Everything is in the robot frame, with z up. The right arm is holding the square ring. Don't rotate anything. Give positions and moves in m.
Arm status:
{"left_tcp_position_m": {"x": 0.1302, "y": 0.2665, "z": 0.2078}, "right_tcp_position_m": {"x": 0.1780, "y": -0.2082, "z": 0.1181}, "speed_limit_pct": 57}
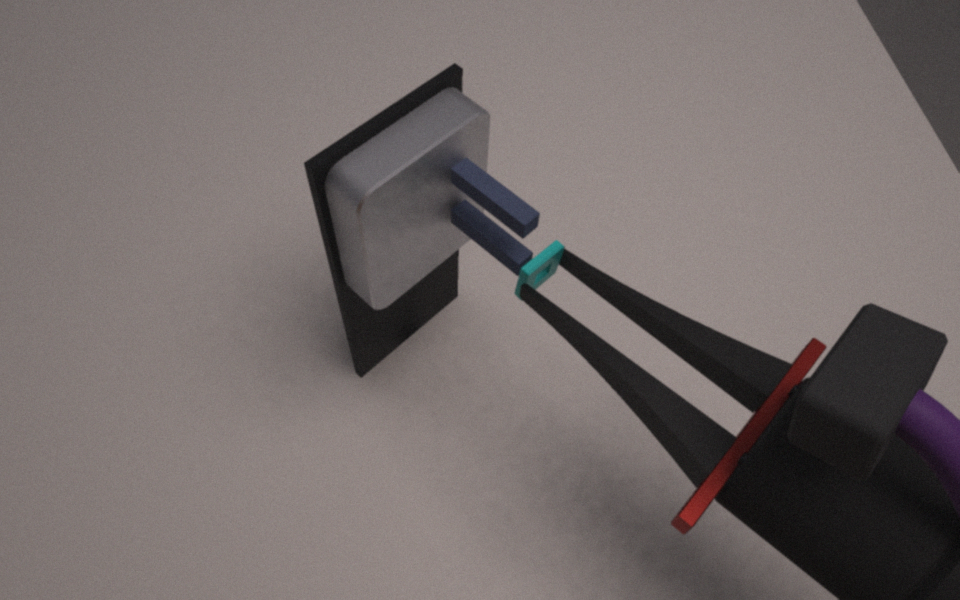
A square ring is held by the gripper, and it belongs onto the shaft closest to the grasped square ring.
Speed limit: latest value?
57%
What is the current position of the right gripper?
{"x": 0.1780, "y": -0.2082, "z": 0.1181}
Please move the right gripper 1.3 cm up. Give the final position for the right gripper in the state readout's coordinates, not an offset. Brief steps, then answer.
Now at {"x": 0.1780, "y": -0.2082, "z": 0.1181}
Move by {"x": 0.0000, "y": 0.0000, "z": 0.0130}
x: 0.1780 + 0.0000 = 0.1780
y: -0.2082 + 0.0000 = -0.2082
z: 0.1181 + 0.0130 = 0.1311
Answer: {"x": 0.1780, "y": -0.2082, "z": 0.1311}
